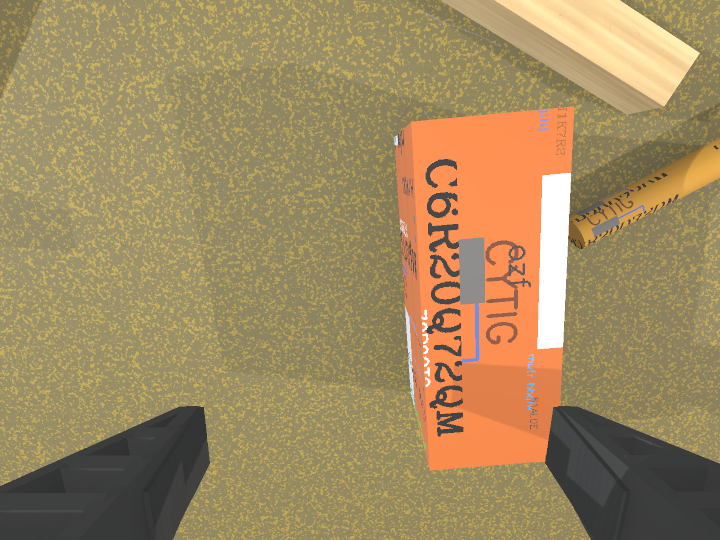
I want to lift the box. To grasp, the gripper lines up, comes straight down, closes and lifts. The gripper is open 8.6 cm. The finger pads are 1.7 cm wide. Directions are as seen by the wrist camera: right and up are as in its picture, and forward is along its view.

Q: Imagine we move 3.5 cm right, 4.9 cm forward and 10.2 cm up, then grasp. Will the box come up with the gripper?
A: Yes.

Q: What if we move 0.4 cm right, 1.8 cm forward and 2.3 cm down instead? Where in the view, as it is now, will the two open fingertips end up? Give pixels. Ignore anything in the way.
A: (245, 487) and (532, 486)

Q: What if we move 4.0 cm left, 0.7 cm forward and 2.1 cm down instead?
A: (67, 501) and (388, 500)

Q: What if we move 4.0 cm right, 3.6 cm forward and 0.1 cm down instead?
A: (365, 391) and (612, 391)

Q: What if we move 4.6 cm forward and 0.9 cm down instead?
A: (256, 406) and (488, 406)
